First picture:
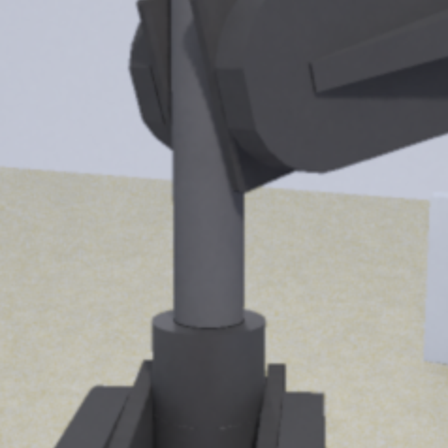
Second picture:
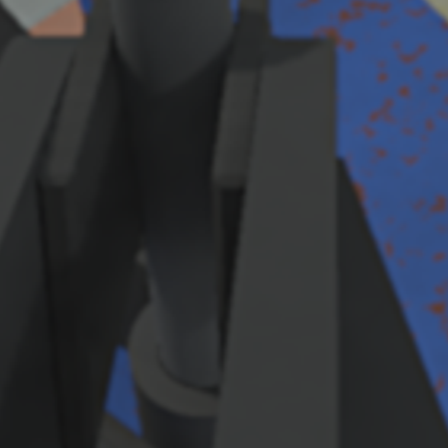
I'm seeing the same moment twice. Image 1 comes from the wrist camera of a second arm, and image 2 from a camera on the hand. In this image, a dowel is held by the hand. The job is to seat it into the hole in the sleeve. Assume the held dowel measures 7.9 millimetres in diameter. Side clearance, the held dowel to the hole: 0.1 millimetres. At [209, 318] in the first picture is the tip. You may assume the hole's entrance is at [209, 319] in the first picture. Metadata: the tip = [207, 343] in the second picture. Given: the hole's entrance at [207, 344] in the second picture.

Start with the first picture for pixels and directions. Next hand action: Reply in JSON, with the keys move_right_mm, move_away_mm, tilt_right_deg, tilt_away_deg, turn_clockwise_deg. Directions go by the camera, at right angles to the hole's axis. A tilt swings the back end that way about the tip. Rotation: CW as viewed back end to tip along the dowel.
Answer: {"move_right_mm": 0.0, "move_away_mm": 0.0, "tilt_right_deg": 0, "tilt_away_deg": 0, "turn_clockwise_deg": 0}
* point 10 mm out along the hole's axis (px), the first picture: [209, 231]
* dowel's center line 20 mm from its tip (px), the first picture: [209, 138]
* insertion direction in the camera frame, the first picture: [-0.01, 0.98, 0.21]
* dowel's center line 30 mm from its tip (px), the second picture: [180, 86]
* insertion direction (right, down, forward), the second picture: [0.03, 0.79, 0.61]
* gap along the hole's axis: 0 mm
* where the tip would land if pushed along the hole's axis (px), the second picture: [207, 344]
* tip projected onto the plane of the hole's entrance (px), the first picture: [209, 319]
